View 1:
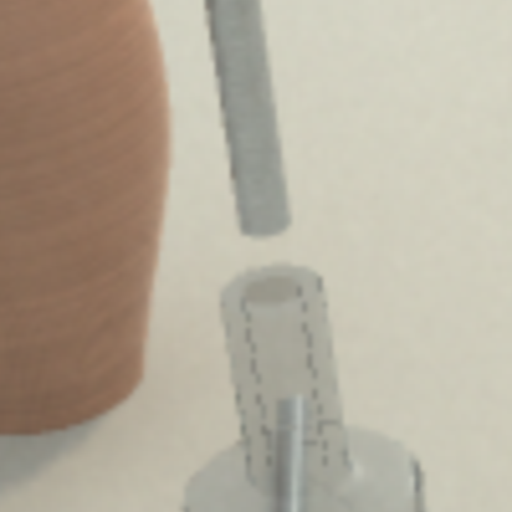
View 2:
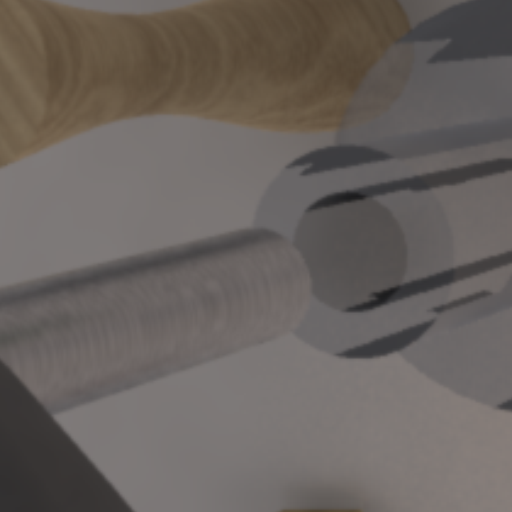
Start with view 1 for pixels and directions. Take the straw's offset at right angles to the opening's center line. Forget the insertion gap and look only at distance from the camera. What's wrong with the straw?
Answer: Too close to the camera.
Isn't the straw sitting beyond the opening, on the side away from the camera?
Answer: No
